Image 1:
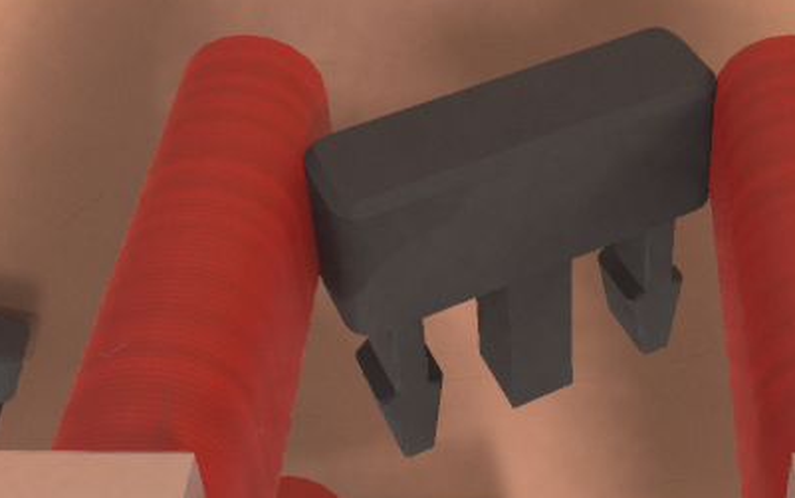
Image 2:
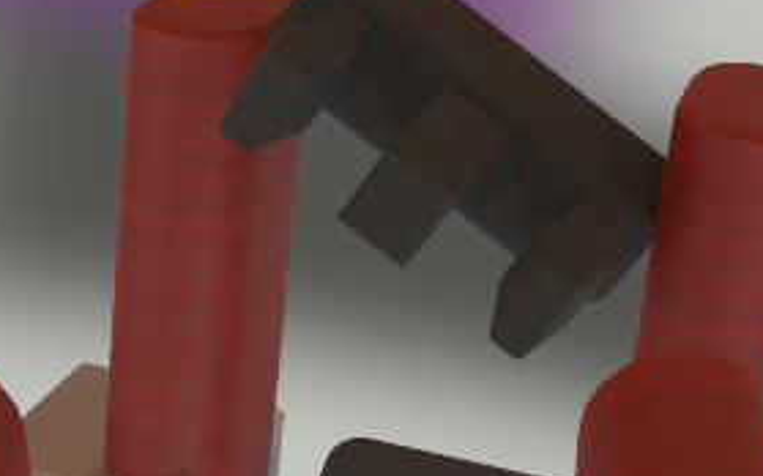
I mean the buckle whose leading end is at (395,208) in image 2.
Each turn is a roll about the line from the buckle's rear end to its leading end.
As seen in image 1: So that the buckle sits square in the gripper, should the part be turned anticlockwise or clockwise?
Clockwise
